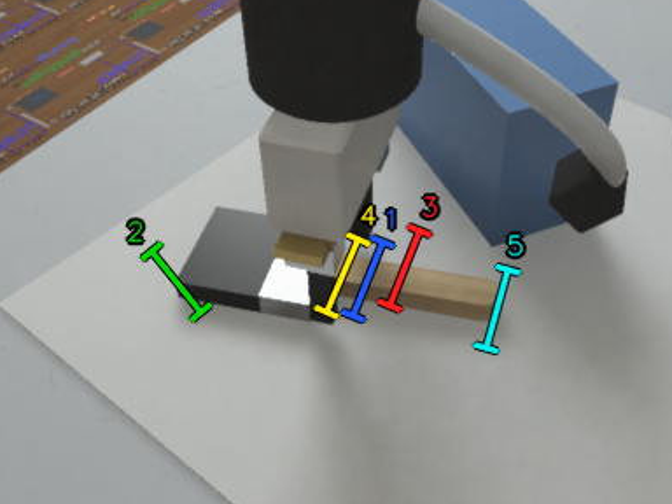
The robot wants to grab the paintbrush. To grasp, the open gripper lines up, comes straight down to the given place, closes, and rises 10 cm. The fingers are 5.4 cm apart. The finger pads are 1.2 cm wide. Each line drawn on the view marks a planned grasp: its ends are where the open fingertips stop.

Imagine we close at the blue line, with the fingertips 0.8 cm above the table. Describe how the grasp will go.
It's held firmly, and lifts cleanly.
